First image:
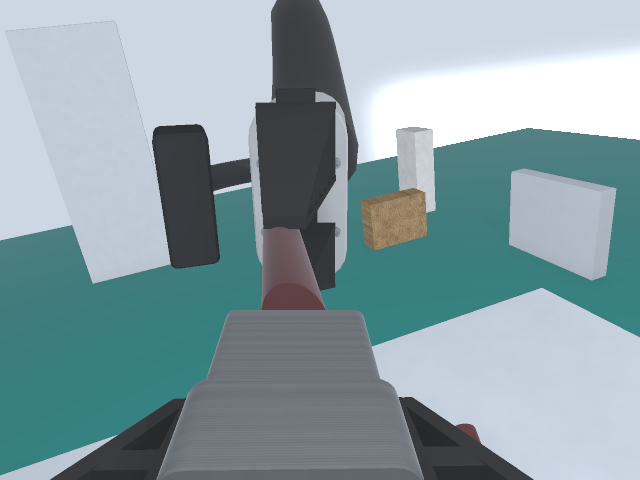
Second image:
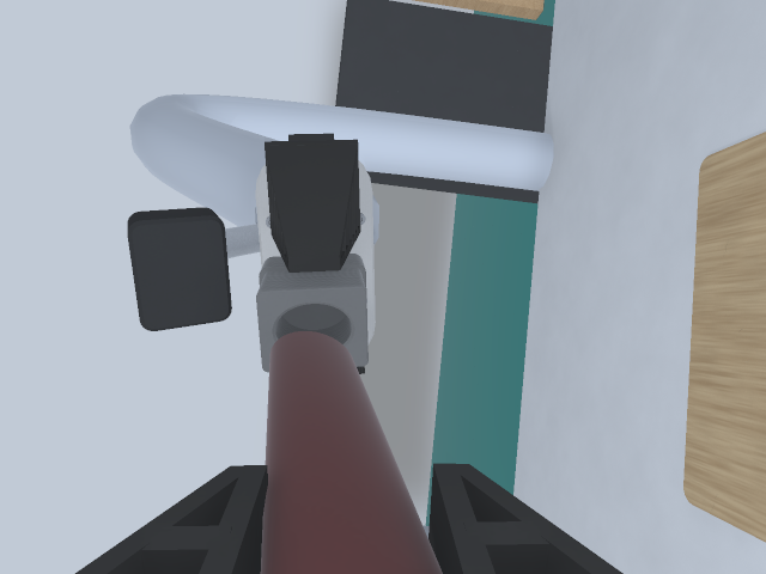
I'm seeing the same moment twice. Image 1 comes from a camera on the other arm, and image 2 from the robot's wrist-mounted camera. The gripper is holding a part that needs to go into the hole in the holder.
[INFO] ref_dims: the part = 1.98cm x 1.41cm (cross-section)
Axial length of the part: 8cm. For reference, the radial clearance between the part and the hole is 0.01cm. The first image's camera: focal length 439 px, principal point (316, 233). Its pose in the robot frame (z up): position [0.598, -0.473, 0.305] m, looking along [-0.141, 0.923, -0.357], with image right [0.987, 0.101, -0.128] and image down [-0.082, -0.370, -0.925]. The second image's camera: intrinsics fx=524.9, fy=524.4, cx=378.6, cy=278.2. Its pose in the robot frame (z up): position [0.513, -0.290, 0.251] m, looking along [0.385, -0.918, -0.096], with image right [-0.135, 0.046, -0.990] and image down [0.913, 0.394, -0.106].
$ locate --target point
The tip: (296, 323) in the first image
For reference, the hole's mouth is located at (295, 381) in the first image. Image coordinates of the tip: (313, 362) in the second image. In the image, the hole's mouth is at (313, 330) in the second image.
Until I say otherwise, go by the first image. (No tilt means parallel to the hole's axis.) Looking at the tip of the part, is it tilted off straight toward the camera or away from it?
Toward
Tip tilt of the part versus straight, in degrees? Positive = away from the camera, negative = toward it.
-5°
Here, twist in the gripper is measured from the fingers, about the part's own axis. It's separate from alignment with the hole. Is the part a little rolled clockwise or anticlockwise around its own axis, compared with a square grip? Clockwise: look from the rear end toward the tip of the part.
Clockwise
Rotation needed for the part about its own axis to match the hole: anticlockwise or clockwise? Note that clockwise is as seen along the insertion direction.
Anticlockwise
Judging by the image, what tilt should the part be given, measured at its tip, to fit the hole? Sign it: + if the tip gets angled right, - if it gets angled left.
-4°
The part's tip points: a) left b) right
b
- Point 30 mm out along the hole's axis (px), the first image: (296, 301)
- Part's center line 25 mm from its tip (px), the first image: (290, 283)
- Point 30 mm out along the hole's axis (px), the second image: (312, 382)
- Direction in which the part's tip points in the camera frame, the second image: [-0.19, -0.18, 0.96]
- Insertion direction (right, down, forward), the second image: [-0.11, -0.27, 0.96]
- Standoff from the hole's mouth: 2.0 cm
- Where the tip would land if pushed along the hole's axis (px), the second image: (314, 330)
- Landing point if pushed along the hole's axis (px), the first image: (295, 381)
